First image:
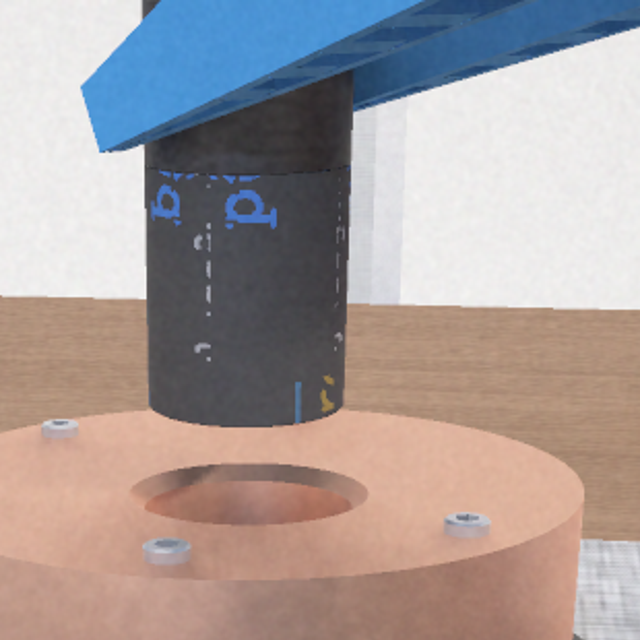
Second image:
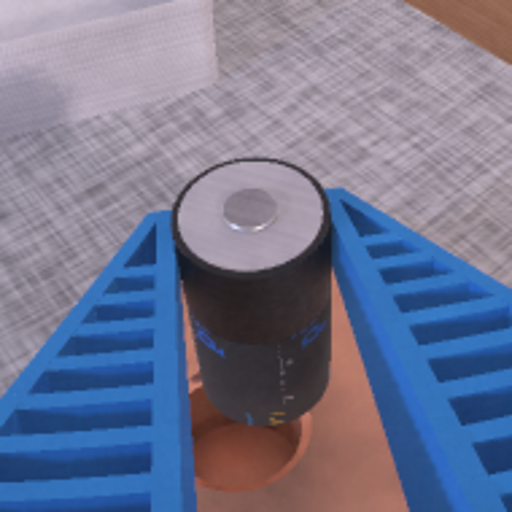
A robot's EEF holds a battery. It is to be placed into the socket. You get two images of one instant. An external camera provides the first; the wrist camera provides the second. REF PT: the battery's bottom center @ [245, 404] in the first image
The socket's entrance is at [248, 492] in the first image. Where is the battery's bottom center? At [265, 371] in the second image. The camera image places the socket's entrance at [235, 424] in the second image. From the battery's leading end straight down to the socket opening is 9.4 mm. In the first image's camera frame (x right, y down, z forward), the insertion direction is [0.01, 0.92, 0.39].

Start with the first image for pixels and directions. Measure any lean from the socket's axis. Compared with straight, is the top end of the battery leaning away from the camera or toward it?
Toward
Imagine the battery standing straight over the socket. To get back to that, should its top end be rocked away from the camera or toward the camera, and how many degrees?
Away from the camera, 2.0 degrees.
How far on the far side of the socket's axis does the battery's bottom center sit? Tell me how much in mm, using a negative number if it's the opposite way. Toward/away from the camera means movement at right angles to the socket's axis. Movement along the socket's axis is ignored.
9.7
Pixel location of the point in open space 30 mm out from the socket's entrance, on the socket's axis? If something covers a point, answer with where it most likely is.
[249, 254]
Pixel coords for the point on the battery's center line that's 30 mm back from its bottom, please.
[247, 168]
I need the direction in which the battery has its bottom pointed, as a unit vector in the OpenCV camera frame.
[0.01, 0.91, 0.42]
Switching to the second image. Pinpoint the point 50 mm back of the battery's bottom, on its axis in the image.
[250, 213]
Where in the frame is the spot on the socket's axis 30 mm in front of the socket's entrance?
[227, 345]
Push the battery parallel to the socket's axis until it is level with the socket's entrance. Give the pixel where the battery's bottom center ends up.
[267, 394]
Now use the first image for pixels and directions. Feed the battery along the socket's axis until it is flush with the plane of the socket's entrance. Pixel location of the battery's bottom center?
[245, 473]
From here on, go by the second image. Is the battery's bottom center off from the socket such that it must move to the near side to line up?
Yes
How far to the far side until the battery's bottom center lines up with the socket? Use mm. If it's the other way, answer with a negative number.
-6.8
